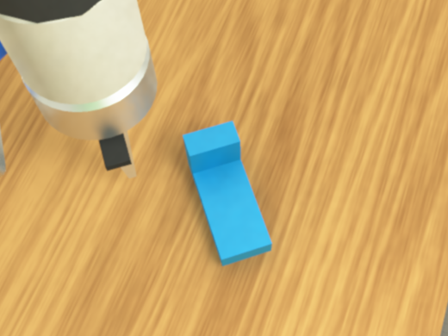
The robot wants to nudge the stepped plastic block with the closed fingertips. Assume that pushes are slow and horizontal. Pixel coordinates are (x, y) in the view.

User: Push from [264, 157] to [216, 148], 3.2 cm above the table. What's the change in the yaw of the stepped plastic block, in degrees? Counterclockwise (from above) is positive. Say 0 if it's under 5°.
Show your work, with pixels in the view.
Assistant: In the view, it goes mostly left.
The center of mass is at [223, 187]. Projected to the push's height, it's at [223, 177].
The push's line passes above the center of mass.
Pushing left, above the center of mass, turns it counterclockwise.
Answer: 26
